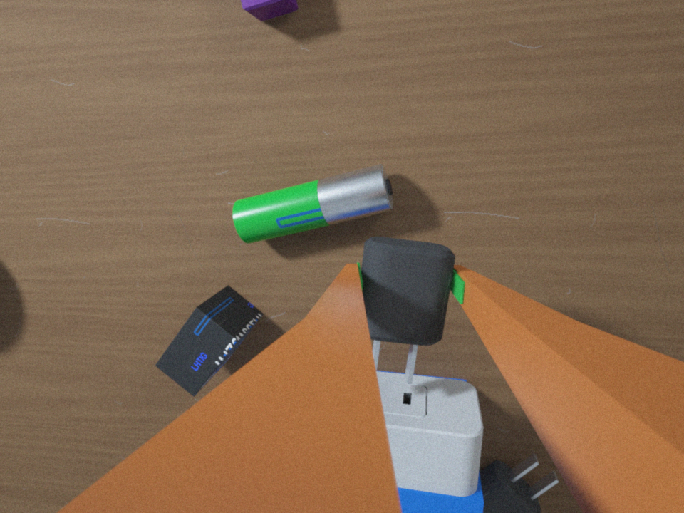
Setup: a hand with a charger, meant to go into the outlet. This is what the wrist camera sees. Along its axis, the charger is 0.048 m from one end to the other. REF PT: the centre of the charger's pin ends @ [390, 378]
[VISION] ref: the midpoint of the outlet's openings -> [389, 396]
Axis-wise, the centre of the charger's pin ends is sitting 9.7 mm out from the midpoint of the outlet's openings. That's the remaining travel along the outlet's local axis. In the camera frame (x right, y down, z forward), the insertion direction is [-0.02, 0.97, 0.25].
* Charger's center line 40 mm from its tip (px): [406, 267]
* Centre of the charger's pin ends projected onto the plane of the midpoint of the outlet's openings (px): [389, 403]
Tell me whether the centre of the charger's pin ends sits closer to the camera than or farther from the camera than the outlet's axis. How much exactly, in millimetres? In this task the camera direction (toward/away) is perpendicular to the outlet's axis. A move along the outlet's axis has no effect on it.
Closer, 4.5 mm
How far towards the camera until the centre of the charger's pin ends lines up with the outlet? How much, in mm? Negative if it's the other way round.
-4.5
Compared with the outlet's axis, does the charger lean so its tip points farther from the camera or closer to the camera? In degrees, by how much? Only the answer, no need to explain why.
Closer, 5°
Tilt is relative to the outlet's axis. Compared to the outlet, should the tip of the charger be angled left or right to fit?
Right.
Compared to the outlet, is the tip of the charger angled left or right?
Left.
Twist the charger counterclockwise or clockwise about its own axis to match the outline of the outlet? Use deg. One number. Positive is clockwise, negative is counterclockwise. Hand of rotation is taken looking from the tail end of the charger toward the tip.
11
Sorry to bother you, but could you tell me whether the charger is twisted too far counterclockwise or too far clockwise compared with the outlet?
Counterclockwise
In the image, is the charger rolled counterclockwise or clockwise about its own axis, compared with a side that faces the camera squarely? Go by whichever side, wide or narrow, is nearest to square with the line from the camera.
Counterclockwise
